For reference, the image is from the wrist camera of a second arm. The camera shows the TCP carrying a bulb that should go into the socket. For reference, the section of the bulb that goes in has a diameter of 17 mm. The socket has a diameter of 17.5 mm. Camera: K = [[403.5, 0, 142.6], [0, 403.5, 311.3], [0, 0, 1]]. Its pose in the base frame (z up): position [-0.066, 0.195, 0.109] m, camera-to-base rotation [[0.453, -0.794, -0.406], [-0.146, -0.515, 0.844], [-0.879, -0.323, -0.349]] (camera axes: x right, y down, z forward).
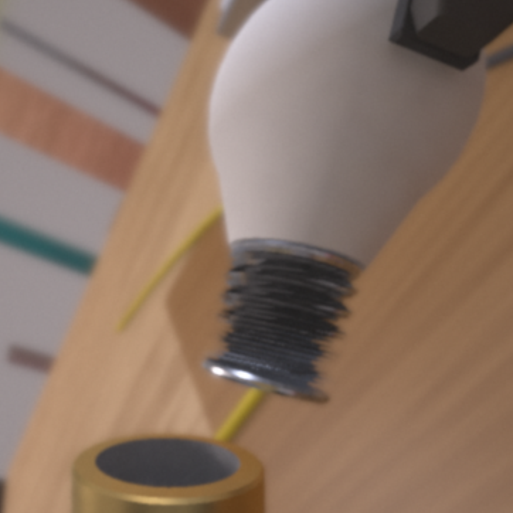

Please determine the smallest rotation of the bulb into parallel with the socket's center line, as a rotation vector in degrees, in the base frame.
[6, -12, 5]
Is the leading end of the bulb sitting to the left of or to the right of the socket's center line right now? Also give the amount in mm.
right, 11.8 mm
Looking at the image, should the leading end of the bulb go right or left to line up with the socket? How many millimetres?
left, 11.8 mm
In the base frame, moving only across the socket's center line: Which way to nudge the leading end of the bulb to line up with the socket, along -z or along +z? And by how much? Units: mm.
+z, 12.0 mm
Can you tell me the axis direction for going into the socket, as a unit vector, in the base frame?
[-0.78, -0.53, -0.32]
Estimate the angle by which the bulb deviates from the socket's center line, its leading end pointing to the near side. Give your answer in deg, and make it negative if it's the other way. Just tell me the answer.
3
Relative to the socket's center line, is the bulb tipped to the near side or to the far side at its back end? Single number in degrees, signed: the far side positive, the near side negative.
3
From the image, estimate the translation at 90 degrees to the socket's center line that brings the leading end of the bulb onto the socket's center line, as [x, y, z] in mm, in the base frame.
[-4.5, -0.6, 12.0]
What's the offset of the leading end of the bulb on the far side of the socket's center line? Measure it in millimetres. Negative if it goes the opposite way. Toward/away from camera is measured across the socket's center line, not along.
5.0
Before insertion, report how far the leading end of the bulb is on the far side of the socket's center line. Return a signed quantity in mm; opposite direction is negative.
5.0
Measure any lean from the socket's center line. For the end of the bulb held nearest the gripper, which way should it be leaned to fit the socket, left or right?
left
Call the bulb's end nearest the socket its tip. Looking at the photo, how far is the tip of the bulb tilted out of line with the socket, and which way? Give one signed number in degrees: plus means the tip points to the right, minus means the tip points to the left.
-14°
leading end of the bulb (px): [261, 385]
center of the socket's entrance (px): [166, 458]
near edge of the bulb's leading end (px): [270, 393]
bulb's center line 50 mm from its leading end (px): [354, 18]
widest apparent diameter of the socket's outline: 145 px
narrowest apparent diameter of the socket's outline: 50 px
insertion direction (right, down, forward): [0.00, 1.00, -0.02]
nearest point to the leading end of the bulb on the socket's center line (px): [166, 389]
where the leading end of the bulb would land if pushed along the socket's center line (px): [262, 450]
